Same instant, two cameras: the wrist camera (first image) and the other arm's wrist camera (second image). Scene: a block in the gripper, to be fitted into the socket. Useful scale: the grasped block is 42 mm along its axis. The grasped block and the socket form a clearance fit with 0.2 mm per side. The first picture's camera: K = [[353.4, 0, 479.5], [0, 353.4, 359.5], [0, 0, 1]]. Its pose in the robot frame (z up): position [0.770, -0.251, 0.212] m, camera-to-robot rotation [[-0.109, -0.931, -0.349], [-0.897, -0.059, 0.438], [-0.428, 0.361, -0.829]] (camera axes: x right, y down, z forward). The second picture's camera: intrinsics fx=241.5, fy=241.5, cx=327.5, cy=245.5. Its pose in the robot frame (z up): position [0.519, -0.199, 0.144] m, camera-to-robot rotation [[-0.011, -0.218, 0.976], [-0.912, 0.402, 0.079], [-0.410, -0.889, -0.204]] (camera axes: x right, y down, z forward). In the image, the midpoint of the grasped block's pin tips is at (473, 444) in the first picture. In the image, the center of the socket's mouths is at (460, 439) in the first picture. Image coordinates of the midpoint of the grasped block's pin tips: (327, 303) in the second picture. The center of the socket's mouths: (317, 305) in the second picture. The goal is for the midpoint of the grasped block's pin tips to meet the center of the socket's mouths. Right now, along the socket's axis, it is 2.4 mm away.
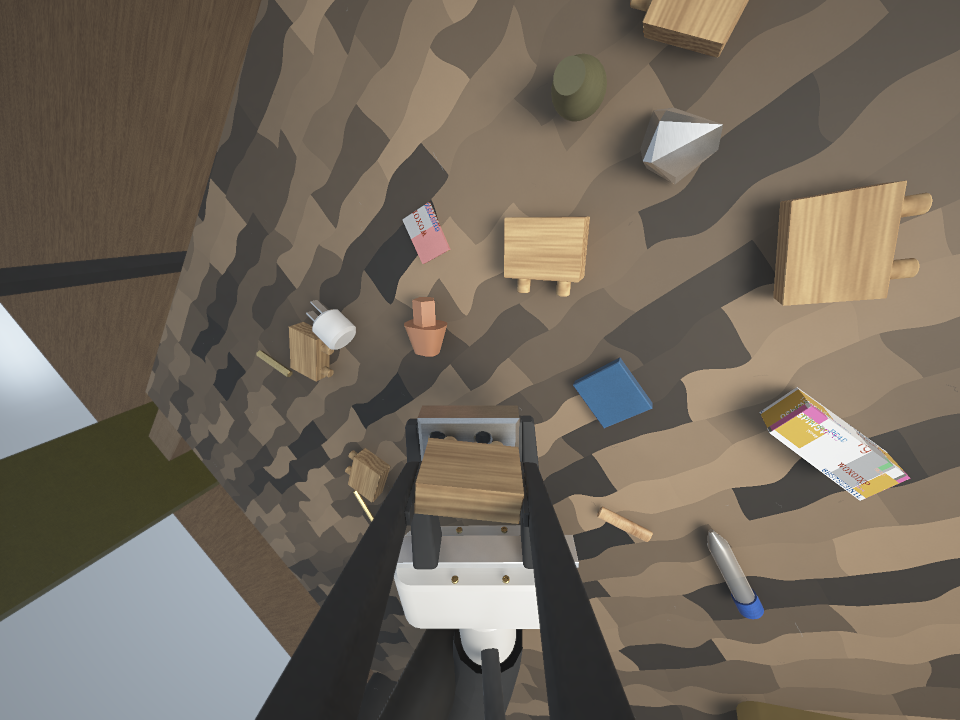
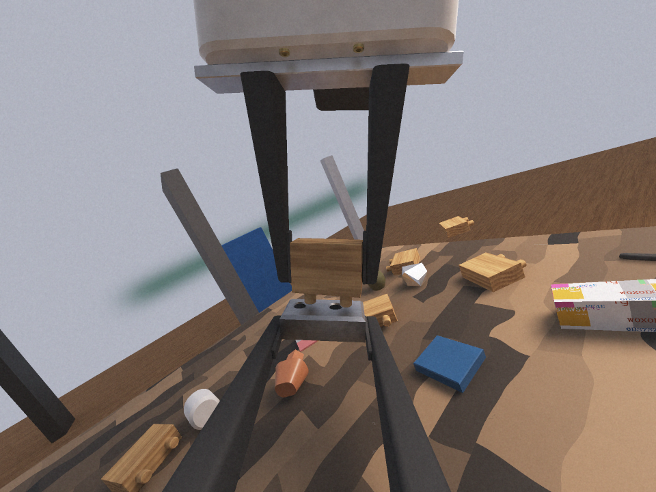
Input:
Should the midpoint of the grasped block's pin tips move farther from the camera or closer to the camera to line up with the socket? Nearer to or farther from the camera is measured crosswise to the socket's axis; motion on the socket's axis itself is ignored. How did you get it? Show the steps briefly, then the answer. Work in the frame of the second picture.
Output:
The second picture: leading end at (327, 303), socket at (317, 305)
The first picture: leading end at (473, 444), socket at (460, 439)
Let g be the gap along the axis, d the offset away from the second picture's camera, and s the offset to the right in the second picture
s ≈ 6.8 mm
In the second picture it looks 1.0 mm out along the axis: 0.9 g + 0.45 d - 0.01 s = 1.0
In the first picture it looks 1.7 mm out along the axis: 0.56 g - 0.8 d - 0.23 s = 1.7
Solving: g = 2.4 mm, d = -2.4 mm
Final answer: Farther
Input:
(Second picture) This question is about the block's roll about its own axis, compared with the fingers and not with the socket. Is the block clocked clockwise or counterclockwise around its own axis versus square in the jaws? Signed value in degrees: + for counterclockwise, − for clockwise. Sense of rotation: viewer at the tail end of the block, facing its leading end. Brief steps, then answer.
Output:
Across its leading end, its midline runs from (304, 301) to (351, 305)
Square in the fingers, that would run from (304, 303) to (351, 304)
So it's rolled about 7° clockwise
Final answer: -7
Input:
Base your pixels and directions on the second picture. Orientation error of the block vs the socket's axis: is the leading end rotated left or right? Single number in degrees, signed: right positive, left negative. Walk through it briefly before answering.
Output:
Leading end at (327, 303)
30 mm back along its center line: (327, 259)
If it were straight, that would be at (327, 259)
The difference has a component of 0.0 px right
At about 1.58 px/mm, that's 0.0 / 1.58 = 0.0 mm
Its tail end leans asin(0.0 / 30) = 0° that way
Final answer: 0
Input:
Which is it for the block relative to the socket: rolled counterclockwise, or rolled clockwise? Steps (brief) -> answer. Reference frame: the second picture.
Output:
Across its leading end, its midline runs from (304, 301) to (351, 305)
Matched to the socket, that would run from (304, 303) to (351, 304)
So it's rolled about 7° clockwise
Final answer: Clockwise
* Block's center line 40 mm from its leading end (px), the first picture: (468, 500)
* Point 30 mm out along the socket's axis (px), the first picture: (454, 477)
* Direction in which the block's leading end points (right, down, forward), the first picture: [0.03, -0.35, 0.93]
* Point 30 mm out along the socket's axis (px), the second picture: (316, 262)
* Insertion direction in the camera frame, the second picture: [0.01, 0.98, 0.22]
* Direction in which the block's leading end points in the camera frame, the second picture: [0.01, 0.98, 0.22]
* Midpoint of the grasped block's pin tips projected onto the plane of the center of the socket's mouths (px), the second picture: (327, 307)
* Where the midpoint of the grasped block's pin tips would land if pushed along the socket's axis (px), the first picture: (473, 441)
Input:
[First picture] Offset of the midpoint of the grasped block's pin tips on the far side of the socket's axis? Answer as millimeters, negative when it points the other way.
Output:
0.7
